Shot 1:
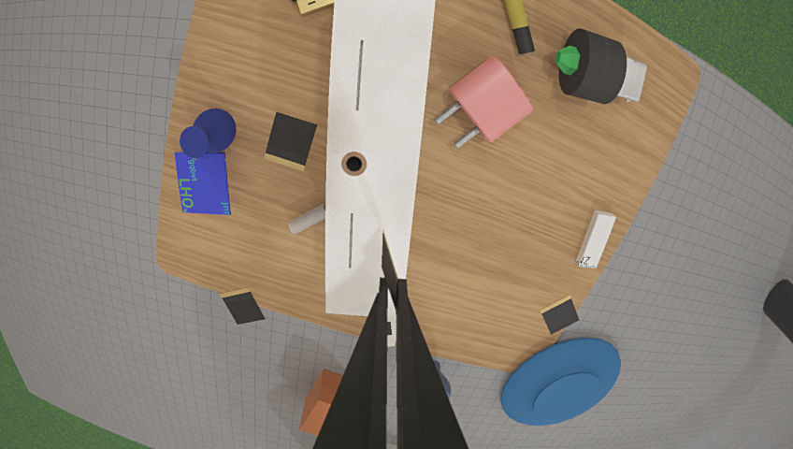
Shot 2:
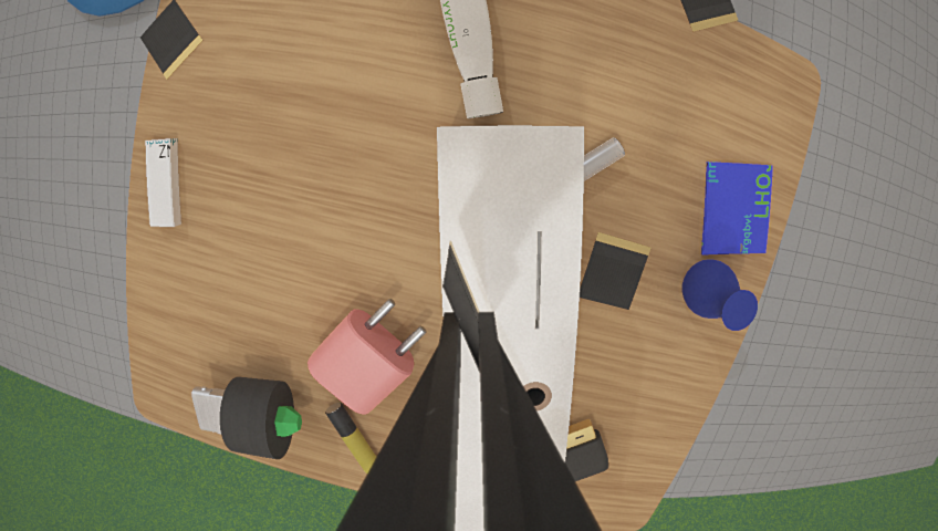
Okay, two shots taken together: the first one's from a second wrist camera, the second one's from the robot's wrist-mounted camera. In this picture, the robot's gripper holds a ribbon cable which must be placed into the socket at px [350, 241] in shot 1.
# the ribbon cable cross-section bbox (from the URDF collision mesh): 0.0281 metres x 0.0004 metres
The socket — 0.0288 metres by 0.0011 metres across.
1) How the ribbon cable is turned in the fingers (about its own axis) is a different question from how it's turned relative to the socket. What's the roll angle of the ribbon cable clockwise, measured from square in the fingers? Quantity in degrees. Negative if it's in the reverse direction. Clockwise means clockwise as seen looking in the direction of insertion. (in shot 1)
-20

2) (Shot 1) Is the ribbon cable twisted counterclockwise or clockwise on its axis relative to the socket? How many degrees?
Counterclockwise, 20°

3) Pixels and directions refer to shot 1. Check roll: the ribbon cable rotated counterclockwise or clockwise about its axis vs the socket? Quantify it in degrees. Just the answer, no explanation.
Counterclockwise, 20°

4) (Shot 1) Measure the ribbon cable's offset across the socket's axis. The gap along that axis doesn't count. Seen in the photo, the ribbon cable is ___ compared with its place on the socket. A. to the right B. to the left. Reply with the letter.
A

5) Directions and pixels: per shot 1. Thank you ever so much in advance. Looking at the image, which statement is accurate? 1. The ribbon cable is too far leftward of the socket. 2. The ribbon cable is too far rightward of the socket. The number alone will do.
2

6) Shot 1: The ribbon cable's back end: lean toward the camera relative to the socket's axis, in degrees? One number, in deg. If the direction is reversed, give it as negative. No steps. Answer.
2

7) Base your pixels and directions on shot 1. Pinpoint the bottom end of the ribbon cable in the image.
(391, 256)

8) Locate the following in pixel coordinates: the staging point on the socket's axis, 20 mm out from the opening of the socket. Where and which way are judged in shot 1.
(346, 264)

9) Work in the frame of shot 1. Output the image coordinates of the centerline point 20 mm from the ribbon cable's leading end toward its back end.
(391, 280)

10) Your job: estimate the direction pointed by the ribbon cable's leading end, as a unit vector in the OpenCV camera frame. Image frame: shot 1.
[-0.01, -0.41, 0.91]

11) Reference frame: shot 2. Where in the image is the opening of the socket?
(538, 282)

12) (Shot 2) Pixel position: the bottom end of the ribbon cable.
(470, 289)

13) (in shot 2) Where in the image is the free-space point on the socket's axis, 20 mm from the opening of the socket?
(549, 307)

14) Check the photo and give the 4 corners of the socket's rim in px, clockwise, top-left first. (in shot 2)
(537, 231), (541, 231), (539, 329), (535, 329)

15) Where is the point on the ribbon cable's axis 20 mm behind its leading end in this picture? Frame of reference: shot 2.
(470, 322)

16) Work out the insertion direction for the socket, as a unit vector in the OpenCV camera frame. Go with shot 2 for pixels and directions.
[0.01, -0.28, 0.96]

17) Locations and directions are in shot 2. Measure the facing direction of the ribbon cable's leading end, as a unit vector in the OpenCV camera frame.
[0.01, -0.32, 0.95]

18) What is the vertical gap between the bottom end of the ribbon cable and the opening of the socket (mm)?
9.0 mm

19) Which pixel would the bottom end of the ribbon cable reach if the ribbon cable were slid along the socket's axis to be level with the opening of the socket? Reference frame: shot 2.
(470, 279)

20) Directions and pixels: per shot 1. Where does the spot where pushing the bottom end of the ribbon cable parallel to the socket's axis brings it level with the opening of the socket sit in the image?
(391, 247)
